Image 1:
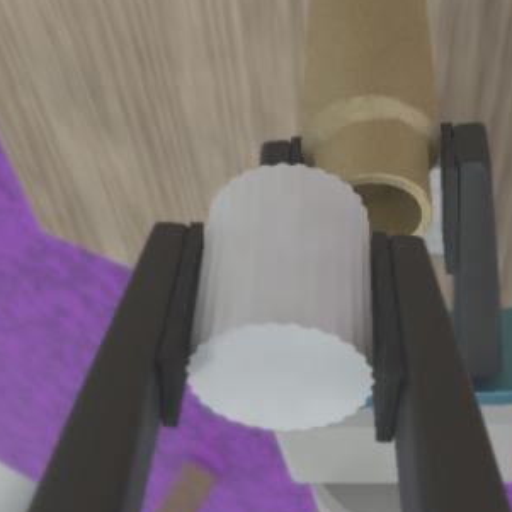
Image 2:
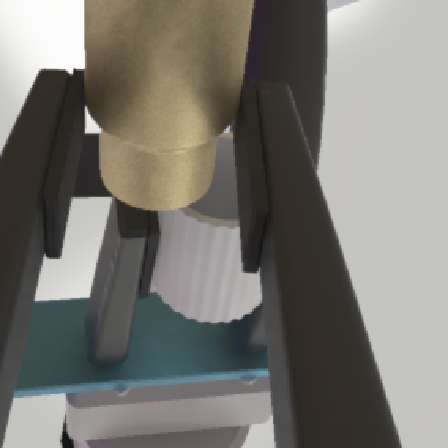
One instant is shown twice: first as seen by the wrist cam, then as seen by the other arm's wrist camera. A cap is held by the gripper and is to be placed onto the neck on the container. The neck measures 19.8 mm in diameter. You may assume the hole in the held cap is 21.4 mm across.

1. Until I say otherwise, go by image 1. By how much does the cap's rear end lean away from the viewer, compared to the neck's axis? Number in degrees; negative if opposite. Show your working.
If it were straight, the cap would be seen about 48° from end-on
It's seen about 45° from end-on
Its rear end leans 48 - 45 = 3° toward the viewer, so its leading end points away from the viewer
=> -3
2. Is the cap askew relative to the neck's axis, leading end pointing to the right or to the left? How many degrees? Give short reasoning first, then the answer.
Leading end at [288, 223]
20 mm back along its center line: [282, 323]
If it were straight, that would be at [282, 328]
The difference has a component of 0.6 px to the right
At about 7.01 px/mm, that's 0.6 / 7.01 = 0.1 mm
Its rear end leans asin(0.1 / 20) = 0° that way
=> 0°
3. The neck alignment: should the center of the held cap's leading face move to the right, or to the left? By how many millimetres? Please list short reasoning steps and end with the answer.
Leading end at [288, 223], neck at [372, 217]
Gap along the axis ≈ 7.0 mm
Pushed straight on, it lands at [289, 192]
Its miss has a component of 83.2 px to the left
Scale that way ≈ 6.08 px/mm
Offset = 83.2 / 6.08 = 13.7 mm
=> 13.7 mm right
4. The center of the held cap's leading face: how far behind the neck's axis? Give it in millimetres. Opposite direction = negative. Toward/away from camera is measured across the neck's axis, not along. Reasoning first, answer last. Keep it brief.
Leading end at [288, 223], neck at [372, 217]
Gap along the axis ≈ 7.0 mm
Pushed straight on, it lands at [289, 192]
Its miss has a component of 24.6 px toward the viewer
Scale that way ≈ 4.15 px/mm
Offset = 24.6 / 4.15 = 5.9 mm
=> -5.9
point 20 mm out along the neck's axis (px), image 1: [375, 315]
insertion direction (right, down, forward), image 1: [0.08, -0.77, 0.63]
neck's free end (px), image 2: [156, 171]
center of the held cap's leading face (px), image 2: [224, 176]
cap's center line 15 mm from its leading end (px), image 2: [216, 227]
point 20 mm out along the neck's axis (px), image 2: [151, 248]
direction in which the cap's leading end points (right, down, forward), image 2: [0.02, -0.75, -0.66]
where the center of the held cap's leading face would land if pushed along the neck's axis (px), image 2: [228, 148]
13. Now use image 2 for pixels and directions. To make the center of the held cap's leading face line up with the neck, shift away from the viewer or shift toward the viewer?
toward
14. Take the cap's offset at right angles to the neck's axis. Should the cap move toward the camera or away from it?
toward
